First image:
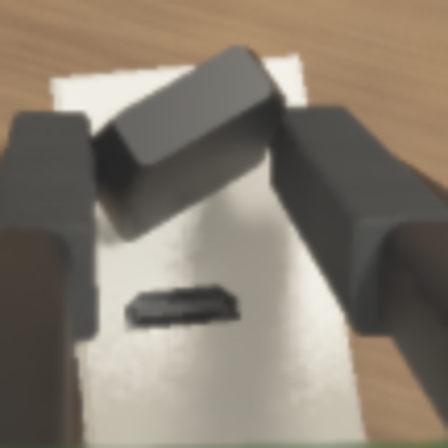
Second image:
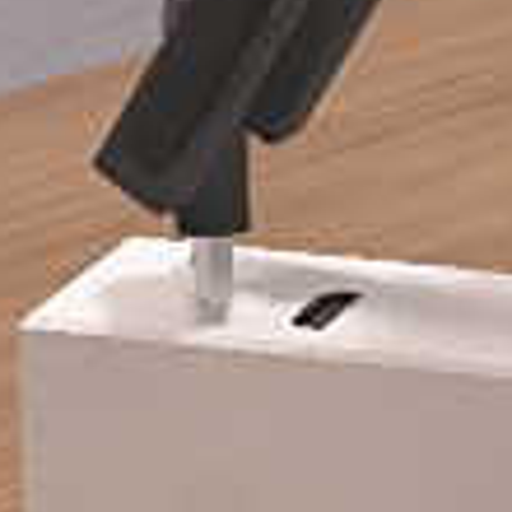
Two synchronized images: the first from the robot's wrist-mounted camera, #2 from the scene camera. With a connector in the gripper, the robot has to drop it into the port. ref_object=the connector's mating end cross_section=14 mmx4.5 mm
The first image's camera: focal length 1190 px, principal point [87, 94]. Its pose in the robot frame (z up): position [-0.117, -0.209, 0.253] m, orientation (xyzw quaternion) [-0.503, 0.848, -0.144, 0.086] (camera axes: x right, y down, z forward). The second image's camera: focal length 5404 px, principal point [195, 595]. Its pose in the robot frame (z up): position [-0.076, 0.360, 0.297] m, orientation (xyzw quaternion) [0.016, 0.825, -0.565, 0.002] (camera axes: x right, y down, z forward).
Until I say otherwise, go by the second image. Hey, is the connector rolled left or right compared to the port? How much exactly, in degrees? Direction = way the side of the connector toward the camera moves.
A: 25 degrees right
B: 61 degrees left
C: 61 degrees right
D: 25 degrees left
A

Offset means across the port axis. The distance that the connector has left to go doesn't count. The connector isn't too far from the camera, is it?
Yes, it is.

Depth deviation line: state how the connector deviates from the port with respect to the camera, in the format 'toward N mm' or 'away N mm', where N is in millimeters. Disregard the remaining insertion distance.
away 6 mm

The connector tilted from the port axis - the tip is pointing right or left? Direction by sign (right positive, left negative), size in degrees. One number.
0

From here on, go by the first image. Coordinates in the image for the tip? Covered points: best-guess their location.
[175, 194]

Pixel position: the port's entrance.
[181, 307]

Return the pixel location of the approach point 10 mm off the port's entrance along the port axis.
[187, 293]

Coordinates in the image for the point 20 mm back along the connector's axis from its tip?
[183, 150]

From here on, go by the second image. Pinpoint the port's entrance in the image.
[323, 309]

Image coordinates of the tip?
[210, 284]

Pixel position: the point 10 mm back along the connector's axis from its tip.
[208, 202]

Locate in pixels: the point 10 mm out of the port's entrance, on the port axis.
[322, 226]

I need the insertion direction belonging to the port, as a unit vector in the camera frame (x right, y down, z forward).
[0.02, 0.93, 0.36]

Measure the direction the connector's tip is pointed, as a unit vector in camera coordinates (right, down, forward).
[0.03, 0.93, 0.38]

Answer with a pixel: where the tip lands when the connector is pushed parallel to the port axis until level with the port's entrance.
[210, 295]

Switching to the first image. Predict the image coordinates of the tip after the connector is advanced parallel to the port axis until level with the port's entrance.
[174, 196]
